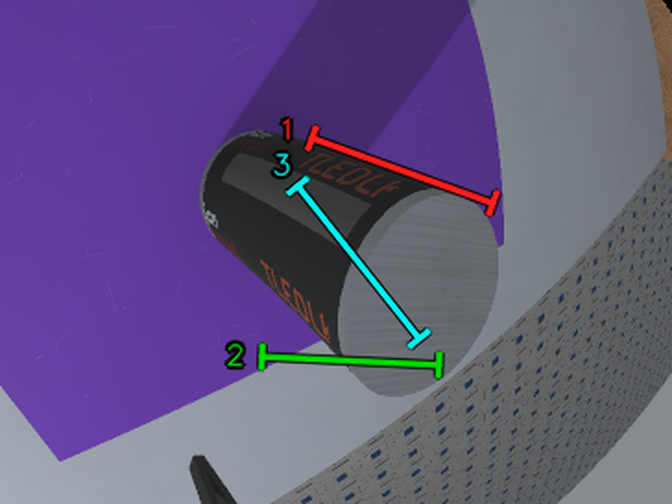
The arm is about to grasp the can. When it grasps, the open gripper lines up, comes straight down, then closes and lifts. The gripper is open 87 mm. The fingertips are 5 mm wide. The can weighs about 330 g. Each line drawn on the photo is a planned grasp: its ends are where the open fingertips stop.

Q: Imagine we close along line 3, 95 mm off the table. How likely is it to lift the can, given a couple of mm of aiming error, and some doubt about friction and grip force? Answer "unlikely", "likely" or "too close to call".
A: likely
